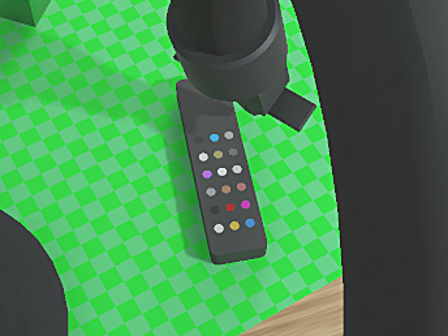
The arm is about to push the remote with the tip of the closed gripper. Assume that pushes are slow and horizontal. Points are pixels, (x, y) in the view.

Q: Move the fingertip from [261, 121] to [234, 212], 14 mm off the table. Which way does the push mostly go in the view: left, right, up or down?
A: down

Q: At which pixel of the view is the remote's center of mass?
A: [219, 164]

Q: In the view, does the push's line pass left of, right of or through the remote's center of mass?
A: Right of it

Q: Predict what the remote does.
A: It slides, and turns clockwise by about 15° (seen from above).
